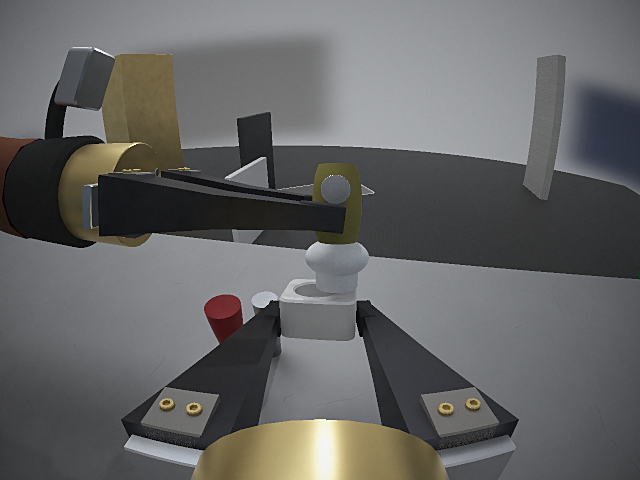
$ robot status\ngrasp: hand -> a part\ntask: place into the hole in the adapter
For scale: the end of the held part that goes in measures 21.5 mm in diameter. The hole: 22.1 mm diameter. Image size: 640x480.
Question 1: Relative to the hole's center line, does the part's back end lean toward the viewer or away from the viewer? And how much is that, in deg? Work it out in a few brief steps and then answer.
If it were straight, the part would be seen about 71° from end-on
It's seen about 73° from end-on
Its back end leans 73 - 71 = 2° away from the viewer, so its tip points toward the viewer
=> Away, 2°
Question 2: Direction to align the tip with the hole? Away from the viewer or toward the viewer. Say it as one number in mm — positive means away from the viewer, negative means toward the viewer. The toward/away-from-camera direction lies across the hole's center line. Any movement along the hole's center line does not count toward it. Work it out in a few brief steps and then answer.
Tip at (336, 287), hole at (316, 288)
Gap along the axis ≈ 0.8 mm
Pushed straight in, it lands at (336, 288)
Its miss has a component of 0.5 px away from the viewer
Scale that way ≈ 0.65 px/mm
Offset = 0.5 / 0.65 = 0.8 mm
=> -0.8
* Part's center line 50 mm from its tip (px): (337, 188)
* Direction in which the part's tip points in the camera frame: [0.00, 0.99, 0.14]
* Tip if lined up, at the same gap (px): (316, 287)
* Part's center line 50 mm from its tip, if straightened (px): (337, 188)
